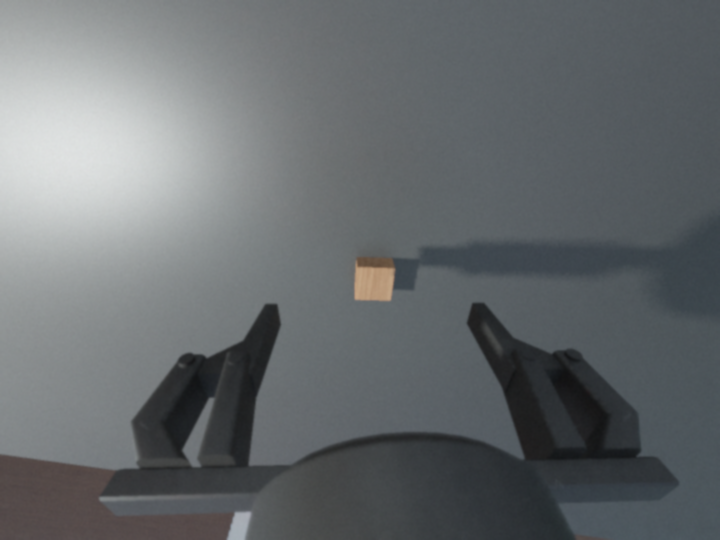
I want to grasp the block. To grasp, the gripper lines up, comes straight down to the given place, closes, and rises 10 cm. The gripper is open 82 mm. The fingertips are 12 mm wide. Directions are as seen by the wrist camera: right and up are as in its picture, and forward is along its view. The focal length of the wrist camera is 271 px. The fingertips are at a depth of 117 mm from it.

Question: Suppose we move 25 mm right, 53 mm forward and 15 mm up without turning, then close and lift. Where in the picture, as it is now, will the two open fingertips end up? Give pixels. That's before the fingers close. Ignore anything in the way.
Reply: (344, 276) and (474, 276)

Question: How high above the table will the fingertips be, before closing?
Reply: 6 mm

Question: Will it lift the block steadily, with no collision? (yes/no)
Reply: yes
